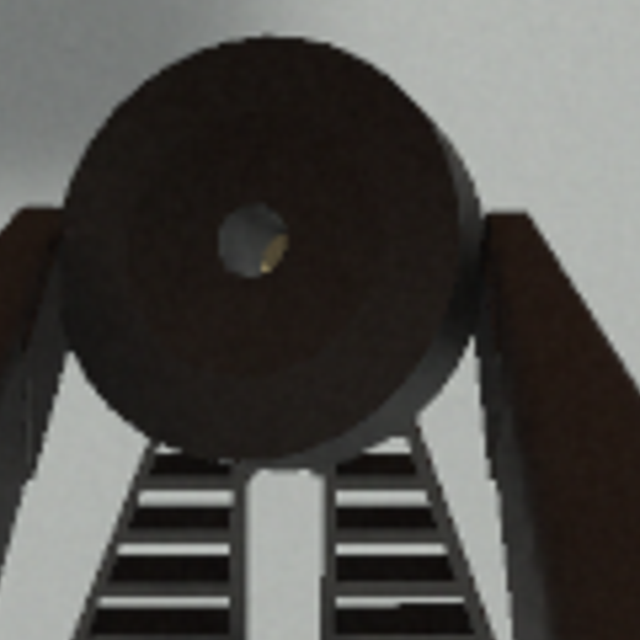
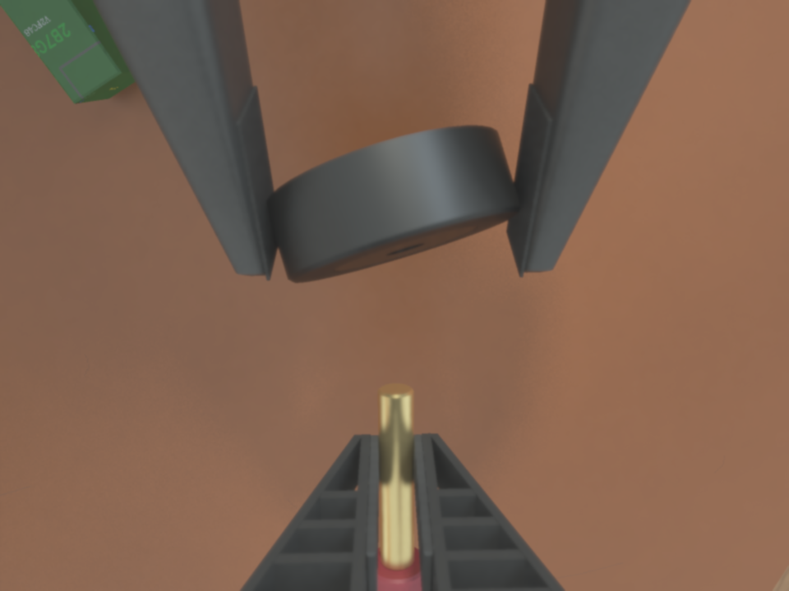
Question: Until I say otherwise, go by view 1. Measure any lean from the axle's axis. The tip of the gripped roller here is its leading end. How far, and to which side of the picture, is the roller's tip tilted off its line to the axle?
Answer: 16.0° to the right
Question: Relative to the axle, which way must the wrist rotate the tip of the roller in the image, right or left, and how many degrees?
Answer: Left, 16.0 degrees
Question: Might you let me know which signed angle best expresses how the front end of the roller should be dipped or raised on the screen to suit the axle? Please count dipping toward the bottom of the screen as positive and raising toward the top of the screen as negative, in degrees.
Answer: -11.9°
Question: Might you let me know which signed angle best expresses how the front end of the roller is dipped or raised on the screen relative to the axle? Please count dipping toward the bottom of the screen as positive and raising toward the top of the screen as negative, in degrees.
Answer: +11.9°
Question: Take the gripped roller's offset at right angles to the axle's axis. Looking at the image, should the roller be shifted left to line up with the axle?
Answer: Yes
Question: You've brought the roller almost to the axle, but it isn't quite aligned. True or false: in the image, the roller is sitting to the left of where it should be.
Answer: False
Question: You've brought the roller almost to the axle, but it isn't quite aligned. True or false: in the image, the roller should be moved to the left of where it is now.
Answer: True
